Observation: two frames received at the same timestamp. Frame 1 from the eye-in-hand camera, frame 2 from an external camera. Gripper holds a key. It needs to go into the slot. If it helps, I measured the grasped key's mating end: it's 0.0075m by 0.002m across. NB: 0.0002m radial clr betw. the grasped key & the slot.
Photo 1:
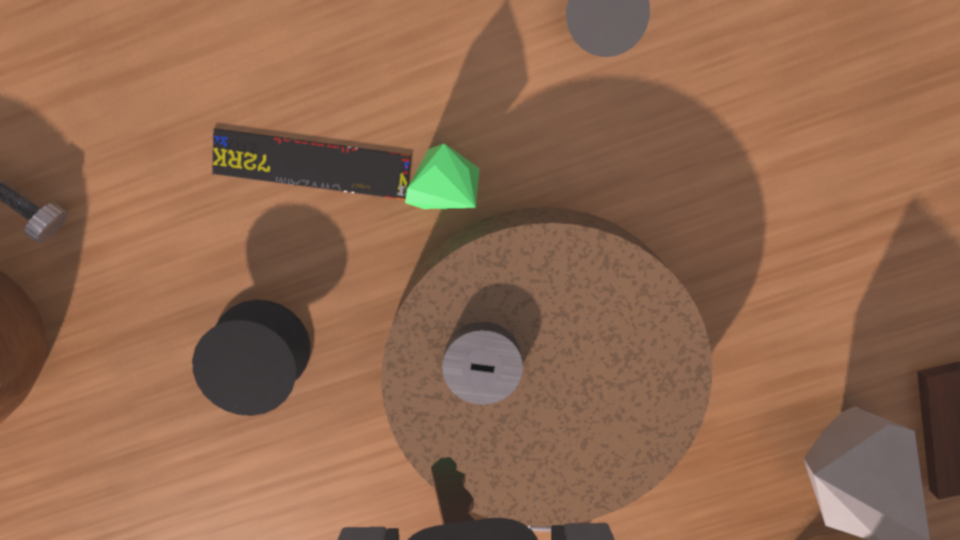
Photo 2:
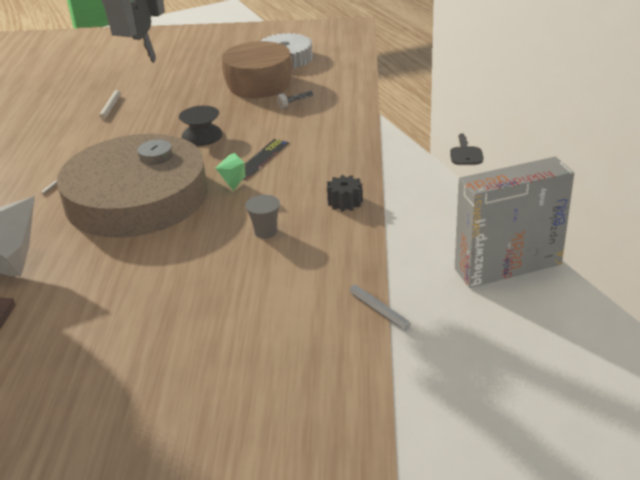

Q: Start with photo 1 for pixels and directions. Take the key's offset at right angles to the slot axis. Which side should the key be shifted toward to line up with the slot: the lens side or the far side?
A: the far side
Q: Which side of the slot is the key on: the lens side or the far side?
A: the lens side
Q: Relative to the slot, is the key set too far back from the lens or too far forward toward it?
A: Too far forward toward the lens, 7.5 mm.
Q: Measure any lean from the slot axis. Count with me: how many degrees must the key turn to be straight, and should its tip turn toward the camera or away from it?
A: 1.9 degrees, away from the camera.
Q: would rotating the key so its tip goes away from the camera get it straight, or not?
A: yes
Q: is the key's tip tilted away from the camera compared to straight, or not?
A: no
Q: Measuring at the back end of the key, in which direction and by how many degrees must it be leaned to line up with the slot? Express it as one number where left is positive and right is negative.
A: +11.3°
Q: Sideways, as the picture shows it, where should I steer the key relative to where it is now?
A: Further right
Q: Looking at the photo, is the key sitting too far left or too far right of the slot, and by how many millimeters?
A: Too far left, 9.3 mm
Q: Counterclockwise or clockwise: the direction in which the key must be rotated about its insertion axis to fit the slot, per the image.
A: clockwise
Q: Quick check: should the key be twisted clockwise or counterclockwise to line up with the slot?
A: clockwise
